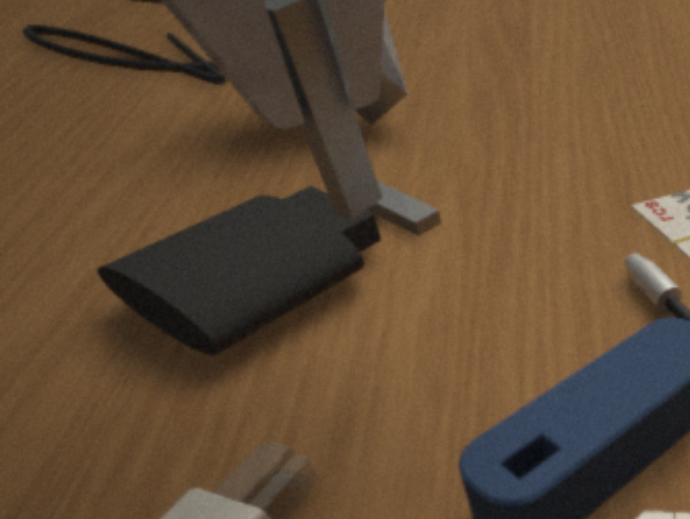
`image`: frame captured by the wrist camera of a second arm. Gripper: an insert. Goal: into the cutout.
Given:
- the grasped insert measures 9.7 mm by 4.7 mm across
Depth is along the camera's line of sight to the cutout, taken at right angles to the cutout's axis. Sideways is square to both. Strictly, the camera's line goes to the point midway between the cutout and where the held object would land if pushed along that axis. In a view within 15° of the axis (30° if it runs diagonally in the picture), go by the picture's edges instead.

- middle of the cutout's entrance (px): (530, 455)
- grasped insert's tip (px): (359, 205)
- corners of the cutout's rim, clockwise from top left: (500, 462), (541, 433), (560, 448), (519, 478)
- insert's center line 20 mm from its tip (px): (325, 111)
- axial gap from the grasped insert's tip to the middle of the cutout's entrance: 18 mm
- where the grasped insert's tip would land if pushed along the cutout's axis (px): (381, 275)

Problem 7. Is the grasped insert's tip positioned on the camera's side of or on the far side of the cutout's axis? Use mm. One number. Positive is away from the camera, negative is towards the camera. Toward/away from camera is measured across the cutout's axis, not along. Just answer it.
66

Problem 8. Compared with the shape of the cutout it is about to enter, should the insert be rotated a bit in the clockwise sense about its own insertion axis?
Yes

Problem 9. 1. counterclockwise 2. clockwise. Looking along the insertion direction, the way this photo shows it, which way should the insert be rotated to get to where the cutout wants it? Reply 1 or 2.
2

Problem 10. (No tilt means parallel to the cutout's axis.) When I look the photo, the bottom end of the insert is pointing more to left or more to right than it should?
right

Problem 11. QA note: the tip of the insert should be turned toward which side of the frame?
Left

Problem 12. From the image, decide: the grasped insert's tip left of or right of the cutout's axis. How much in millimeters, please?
21 mm left

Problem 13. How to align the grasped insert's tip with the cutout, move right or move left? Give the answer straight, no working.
right

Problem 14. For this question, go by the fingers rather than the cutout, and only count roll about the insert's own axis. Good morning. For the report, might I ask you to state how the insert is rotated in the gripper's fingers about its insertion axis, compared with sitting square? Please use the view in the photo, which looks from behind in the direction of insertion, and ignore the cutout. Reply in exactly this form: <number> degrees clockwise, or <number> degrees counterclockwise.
17.0 degrees counterclockwise

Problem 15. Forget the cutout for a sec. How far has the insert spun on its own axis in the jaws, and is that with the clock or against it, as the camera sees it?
17.0 degrees against the clock

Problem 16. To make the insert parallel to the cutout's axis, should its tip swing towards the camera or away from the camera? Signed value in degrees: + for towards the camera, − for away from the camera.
1.1
